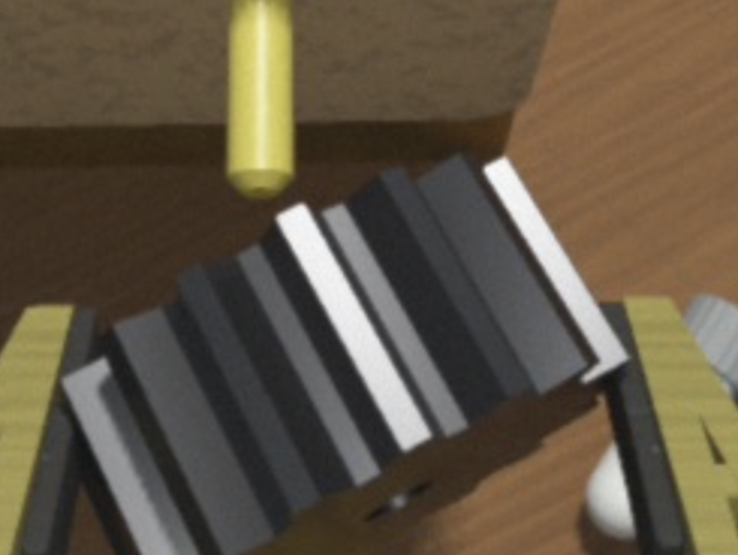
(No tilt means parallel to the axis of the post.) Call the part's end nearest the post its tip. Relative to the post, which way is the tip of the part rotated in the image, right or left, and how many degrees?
Left, 27 degrees
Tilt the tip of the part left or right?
Right
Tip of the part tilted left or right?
Left
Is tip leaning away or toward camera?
away
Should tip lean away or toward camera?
toward
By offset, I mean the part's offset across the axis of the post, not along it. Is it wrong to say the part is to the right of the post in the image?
No
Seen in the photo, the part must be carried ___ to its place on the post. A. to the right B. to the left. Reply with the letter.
B
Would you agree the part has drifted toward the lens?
Yes
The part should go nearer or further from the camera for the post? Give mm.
Further, 11.9 mm.
